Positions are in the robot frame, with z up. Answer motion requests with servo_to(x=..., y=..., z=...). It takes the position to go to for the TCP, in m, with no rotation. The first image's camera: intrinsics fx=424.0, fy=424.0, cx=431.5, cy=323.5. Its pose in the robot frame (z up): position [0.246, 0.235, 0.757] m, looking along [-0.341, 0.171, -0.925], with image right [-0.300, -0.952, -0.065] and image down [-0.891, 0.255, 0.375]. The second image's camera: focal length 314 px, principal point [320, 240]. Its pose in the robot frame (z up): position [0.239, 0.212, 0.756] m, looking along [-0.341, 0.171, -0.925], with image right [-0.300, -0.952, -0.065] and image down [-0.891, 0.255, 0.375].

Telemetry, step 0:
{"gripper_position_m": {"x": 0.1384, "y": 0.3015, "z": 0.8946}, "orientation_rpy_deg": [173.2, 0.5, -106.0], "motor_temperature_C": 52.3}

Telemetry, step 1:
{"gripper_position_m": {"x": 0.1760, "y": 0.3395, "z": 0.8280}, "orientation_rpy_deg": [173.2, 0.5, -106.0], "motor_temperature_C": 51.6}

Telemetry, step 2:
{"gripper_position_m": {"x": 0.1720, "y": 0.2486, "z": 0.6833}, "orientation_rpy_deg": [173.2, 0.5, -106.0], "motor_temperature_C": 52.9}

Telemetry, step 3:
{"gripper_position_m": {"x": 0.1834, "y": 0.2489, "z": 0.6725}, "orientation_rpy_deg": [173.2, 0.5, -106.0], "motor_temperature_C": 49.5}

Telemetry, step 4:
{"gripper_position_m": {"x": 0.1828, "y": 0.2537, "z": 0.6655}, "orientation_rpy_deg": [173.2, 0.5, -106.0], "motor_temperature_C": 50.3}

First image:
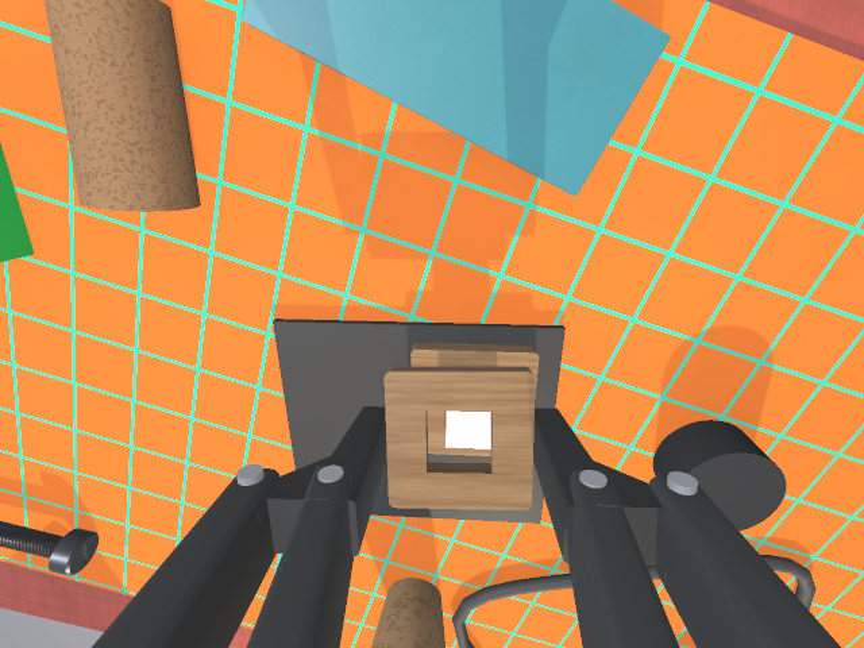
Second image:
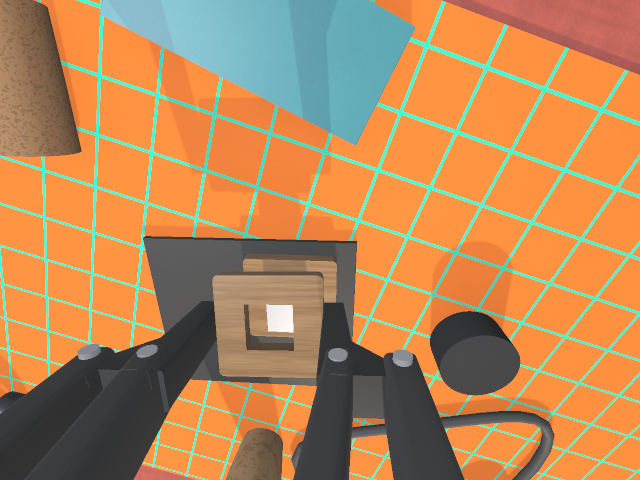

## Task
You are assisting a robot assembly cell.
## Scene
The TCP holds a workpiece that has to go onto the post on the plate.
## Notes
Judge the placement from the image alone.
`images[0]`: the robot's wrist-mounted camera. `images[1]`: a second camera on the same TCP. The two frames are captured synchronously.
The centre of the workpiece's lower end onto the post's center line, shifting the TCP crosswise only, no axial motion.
servo_to(x=0.1792, y=0.2507, z=0.6655)
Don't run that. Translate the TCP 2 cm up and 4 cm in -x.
servo_to(x=0.1428, y=0.2537, z=0.6855)
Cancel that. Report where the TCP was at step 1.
{"x": 0.1760, "y": 0.3395, "z": 0.8280}
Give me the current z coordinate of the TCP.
0.6655
